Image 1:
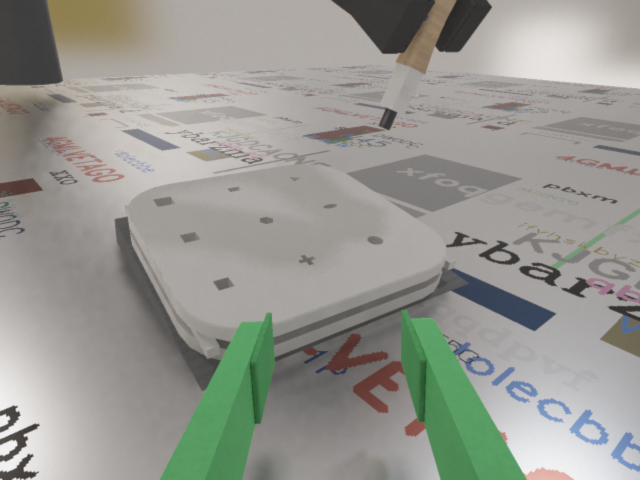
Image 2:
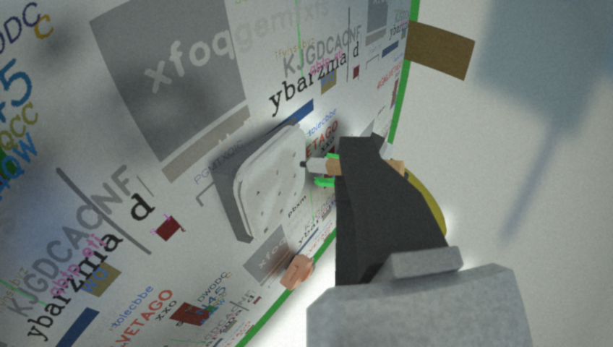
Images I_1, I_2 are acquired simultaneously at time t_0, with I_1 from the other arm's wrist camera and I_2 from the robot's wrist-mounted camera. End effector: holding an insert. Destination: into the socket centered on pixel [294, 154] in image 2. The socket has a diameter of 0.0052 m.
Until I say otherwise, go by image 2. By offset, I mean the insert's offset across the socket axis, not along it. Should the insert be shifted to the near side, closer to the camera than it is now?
No

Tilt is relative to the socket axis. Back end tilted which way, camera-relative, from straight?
Toward the camera.

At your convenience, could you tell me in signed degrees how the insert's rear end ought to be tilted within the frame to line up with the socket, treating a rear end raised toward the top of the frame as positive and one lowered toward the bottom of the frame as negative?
-14°
